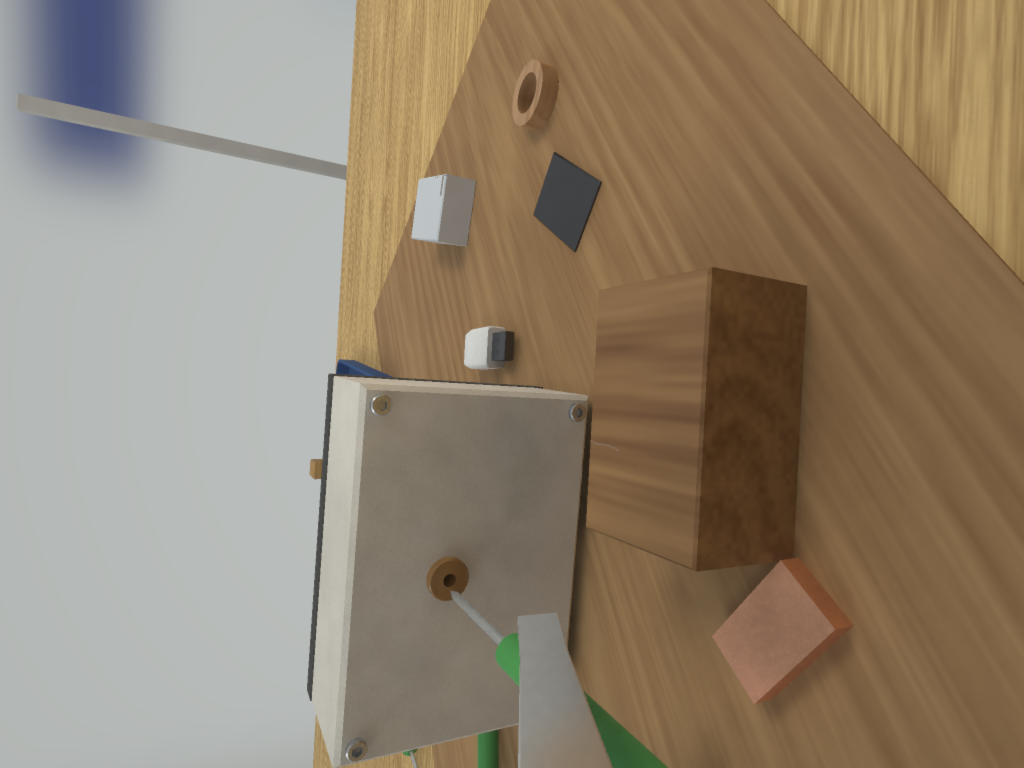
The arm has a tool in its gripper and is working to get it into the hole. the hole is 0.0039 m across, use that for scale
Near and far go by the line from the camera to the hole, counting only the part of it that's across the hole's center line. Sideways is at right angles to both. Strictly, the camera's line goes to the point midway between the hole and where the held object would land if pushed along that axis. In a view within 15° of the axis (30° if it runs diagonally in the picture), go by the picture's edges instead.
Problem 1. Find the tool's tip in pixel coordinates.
(451, 591)

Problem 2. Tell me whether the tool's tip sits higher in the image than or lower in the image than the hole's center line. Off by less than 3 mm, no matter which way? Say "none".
none

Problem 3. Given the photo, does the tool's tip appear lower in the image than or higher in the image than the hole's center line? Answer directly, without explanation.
Lower

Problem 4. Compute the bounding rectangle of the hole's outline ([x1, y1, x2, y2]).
[443, 573, 456, 587]

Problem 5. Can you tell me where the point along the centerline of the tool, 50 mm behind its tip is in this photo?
(541, 680)

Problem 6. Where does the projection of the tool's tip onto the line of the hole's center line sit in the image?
(451, 582)

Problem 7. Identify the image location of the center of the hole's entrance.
(449, 580)

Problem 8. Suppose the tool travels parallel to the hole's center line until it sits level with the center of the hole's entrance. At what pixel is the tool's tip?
(449, 589)

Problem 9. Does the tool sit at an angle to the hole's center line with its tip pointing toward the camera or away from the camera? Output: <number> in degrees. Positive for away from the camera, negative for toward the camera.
-1

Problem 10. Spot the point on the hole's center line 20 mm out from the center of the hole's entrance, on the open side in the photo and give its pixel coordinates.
(478, 608)
